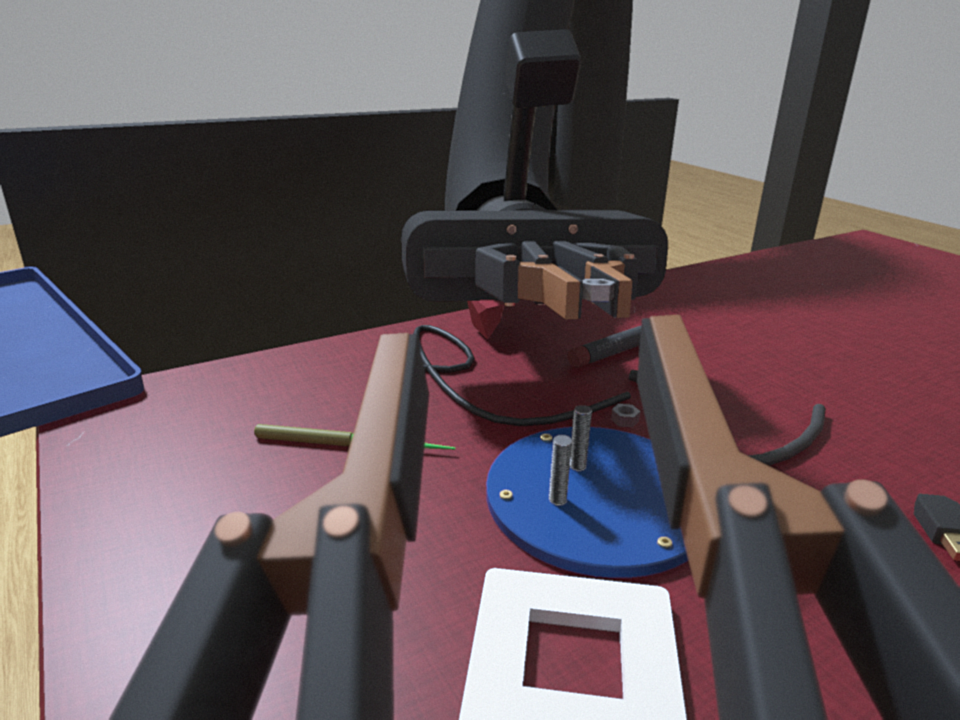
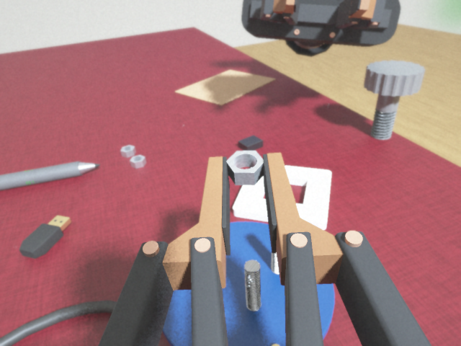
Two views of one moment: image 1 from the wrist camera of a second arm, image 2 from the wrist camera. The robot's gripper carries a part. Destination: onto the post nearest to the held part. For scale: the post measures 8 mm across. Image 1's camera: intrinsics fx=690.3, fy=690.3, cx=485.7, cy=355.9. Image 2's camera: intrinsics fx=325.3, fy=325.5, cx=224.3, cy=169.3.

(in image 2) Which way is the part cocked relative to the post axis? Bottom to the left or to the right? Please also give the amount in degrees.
right, 1°
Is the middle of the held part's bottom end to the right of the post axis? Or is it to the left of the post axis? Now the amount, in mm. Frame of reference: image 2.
left, 1 mm
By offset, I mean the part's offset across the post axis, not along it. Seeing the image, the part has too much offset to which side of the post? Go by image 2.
The left
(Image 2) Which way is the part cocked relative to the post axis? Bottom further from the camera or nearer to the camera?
further
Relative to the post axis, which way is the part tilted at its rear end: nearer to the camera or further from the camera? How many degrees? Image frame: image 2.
nearer, 9°
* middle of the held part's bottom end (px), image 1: (596, 298)
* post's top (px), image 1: (583, 409)
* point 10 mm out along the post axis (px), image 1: (585, 389)
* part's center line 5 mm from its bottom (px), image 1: (597, 286)
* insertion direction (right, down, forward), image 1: [-0.02, 0.90, 0.44]
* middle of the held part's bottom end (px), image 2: (246, 174)
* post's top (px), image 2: (252, 265)
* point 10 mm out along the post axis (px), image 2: (251, 251)
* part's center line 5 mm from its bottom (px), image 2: (245, 164)
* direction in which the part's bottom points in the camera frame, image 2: [0.09, 0.74, 0.66]
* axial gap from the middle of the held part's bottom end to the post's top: 54 mm
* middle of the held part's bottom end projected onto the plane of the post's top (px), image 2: (249, 265)
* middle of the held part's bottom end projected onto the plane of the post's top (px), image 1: (585, 409)
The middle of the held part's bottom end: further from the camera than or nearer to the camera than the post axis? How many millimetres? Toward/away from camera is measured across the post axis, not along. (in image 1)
0 mm
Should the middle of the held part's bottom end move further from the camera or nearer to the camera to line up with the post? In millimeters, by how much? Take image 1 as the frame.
0 mm
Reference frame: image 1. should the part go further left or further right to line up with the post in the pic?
further left
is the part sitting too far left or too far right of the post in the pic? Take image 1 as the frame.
too far right
